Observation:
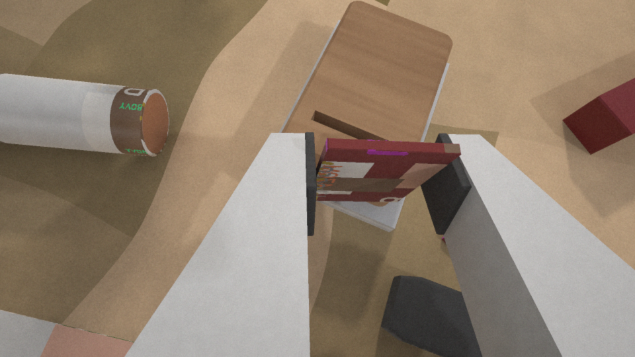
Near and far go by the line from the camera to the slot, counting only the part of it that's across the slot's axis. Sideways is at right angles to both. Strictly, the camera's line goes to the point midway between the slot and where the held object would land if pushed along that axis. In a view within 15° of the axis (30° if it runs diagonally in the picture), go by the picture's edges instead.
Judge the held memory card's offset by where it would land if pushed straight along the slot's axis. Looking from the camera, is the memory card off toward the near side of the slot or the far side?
Near side
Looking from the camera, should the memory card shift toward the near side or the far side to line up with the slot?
Far side
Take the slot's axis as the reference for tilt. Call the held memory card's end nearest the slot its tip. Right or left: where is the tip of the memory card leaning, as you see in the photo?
left
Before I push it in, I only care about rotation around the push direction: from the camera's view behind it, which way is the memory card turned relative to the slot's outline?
Counterclockwise
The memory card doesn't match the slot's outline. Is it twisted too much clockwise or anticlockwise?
anticlockwise
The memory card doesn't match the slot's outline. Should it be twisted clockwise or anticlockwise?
clockwise
